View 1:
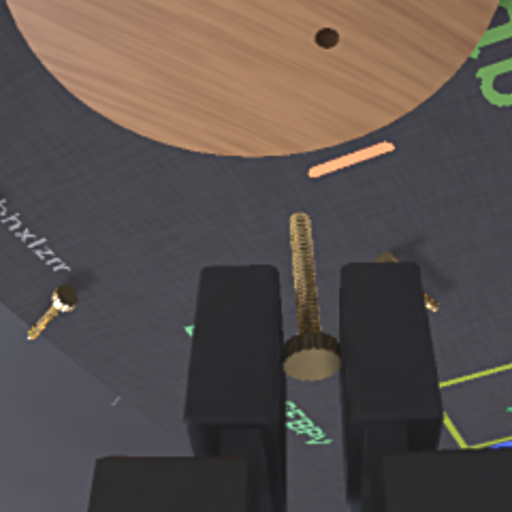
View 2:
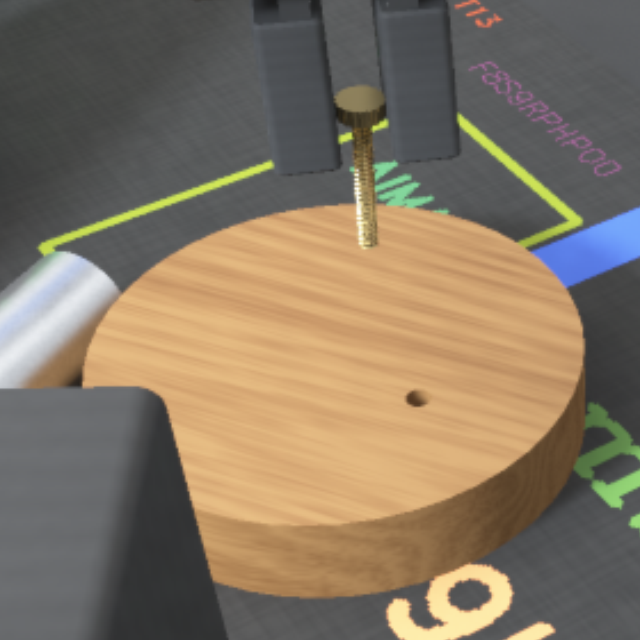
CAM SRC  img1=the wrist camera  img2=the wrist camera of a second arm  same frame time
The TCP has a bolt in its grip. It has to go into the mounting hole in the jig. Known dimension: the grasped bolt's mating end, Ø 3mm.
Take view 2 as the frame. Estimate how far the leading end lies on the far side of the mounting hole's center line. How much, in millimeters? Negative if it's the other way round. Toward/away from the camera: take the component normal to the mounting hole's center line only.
-6.8
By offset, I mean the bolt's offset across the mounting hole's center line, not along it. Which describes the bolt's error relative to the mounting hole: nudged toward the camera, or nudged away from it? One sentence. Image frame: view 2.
It's nudged toward the camera.
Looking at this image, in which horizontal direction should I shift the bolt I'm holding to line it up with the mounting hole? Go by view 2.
To the right.
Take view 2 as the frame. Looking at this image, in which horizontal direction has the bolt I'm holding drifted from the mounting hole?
To the left.
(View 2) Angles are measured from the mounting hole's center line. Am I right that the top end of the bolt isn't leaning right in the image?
No
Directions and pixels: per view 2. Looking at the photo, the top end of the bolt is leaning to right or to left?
right
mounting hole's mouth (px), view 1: [327, 38]
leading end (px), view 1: [299, 218]
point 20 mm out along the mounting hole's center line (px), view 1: [332, 107]
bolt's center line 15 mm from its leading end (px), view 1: [306, 301]
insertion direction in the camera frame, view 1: [-0.04, -0.79, 0.61]
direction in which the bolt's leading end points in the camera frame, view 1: [-0.09, -0.79, 0.61]
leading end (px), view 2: [368, 244]
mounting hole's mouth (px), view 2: [418, 398]
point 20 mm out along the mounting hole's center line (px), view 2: [409, 303]
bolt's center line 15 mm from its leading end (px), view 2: [363, 158]
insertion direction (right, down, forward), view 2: [-0.01, 0.73, 0.69]
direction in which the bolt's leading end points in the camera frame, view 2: [-0.05, 0.73, 0.68]
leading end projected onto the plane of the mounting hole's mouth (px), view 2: [390, 428]
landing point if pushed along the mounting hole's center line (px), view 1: [297, 70]
